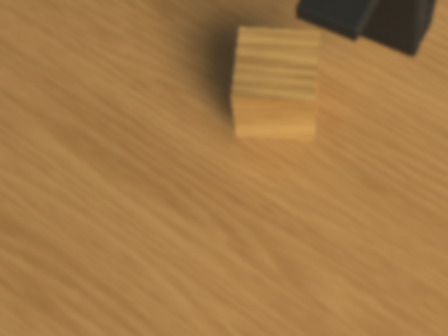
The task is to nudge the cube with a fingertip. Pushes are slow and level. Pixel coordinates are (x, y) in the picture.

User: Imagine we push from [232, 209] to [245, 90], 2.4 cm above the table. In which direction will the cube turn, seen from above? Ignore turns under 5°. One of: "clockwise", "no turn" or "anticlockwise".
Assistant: clockwise
